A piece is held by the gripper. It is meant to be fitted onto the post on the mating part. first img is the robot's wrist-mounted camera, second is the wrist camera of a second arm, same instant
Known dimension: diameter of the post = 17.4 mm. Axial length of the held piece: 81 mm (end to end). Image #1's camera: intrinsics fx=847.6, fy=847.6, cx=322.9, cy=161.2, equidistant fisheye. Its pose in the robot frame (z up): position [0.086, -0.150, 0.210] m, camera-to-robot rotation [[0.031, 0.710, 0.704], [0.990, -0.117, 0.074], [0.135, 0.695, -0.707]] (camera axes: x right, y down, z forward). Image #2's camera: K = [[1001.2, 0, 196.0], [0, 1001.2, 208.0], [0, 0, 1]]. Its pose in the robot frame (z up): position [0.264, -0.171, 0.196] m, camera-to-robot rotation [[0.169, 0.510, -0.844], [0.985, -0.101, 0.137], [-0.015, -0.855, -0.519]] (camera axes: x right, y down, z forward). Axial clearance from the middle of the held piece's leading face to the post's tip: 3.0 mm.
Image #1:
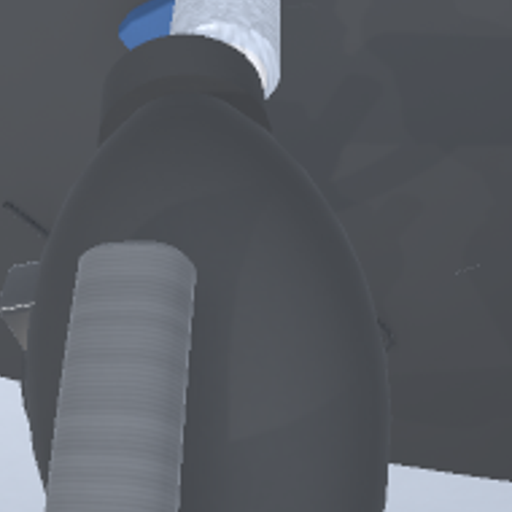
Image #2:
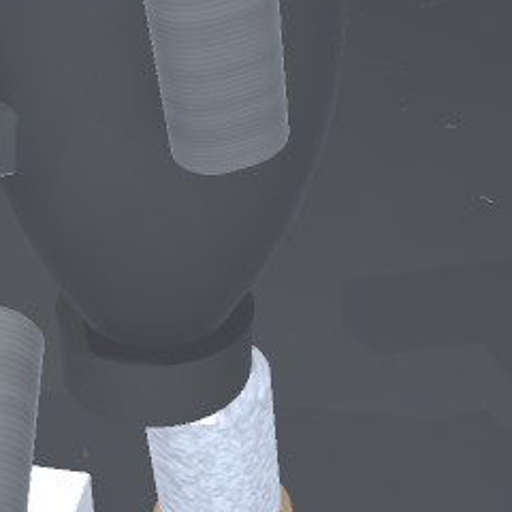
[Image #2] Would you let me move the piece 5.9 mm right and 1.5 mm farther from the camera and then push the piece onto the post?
No. Swing the piece's back end 7.1 degrees left, pivoting on its leading end. Then make that move, and push it straight on.
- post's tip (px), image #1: [222, 78]
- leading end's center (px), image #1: [182, 100]
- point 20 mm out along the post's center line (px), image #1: [215, 175]
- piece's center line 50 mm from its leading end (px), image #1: [208, 396]
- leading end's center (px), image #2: [155, 362]
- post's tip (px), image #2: [202, 365]
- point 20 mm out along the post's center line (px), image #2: [185, 239]
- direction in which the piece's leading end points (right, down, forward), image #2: [-0.02, 0.86, 0.51]
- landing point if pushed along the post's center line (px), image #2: [158, 380]
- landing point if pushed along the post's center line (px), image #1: [183, 86]
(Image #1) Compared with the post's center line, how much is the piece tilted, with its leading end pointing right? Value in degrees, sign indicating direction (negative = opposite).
-6.9
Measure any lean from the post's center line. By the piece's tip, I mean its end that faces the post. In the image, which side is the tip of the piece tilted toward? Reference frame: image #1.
Left
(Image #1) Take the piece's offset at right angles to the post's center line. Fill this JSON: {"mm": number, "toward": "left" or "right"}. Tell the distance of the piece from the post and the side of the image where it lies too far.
{"mm": 5.6, "toward": "left"}
